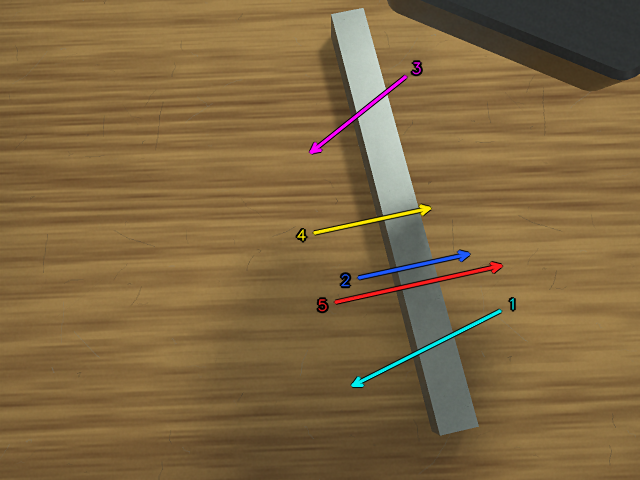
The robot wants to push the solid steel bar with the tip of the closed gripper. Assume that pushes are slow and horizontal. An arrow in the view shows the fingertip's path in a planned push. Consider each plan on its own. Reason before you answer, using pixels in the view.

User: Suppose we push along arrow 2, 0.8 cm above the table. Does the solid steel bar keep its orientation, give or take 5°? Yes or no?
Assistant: Center of mass: [395, 206]
Path: [359, 277] to [467, 254]
Looking along the push, its line passes 4.0 cm right of the center of mass.
Pushing on the right turns it counterclockwise.
Answer: No

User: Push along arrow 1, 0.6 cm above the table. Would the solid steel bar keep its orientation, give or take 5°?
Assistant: Center of mass: [395, 206]
Path: [499, 311] to [353, 385]
Looking along the push, its line passes 8.8 cm left of the center of mass.
Pushing on the left turns it clockwise.
Answer: No.
